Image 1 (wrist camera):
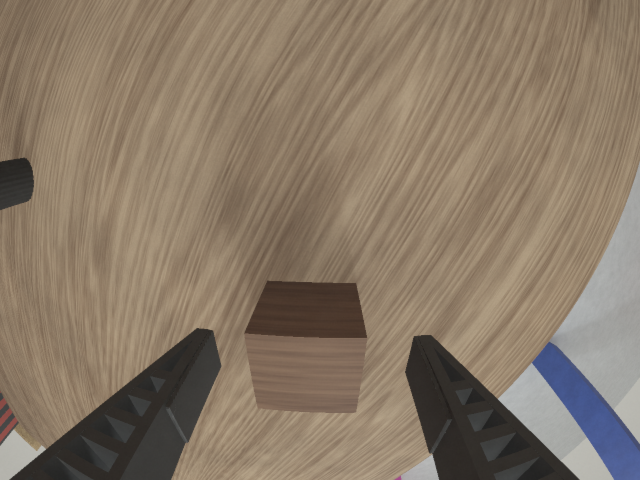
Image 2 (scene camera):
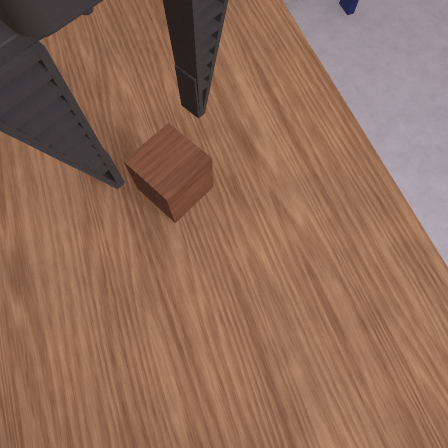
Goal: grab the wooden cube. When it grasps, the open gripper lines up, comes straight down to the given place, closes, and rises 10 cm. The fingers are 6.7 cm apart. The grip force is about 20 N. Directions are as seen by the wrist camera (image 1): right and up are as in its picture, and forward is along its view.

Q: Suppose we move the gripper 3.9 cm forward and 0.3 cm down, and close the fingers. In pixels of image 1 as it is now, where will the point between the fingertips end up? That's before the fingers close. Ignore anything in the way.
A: (313, 329)

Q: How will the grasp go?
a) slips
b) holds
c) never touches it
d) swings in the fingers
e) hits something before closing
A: b

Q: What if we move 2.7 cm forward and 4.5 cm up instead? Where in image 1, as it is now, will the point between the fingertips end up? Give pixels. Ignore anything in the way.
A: (313, 226)

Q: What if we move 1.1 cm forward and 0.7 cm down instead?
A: (312, 362)

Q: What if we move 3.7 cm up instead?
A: (311, 248)

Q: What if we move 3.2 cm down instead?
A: (312, 428)

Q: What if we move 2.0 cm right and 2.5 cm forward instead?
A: (361, 331)
